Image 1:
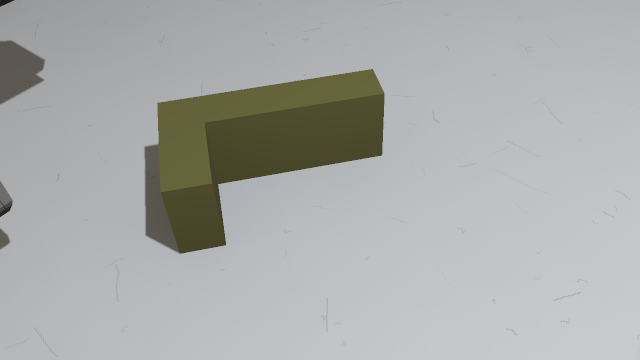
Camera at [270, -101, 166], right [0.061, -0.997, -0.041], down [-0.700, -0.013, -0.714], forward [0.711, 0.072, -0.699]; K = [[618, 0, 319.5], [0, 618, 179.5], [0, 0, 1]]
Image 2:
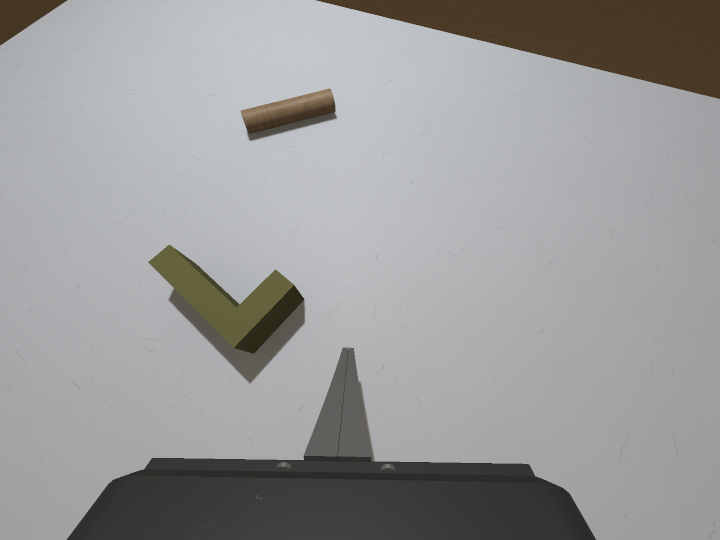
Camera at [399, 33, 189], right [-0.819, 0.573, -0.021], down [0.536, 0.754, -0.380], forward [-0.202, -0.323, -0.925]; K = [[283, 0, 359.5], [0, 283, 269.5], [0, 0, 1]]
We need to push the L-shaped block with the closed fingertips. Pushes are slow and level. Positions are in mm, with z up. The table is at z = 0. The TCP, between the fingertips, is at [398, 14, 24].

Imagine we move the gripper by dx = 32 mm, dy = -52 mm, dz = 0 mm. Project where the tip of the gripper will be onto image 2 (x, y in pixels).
[255, 313]

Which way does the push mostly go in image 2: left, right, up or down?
left

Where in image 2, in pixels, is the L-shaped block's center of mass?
[228, 300]

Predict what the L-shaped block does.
It slides along with almost no turn.
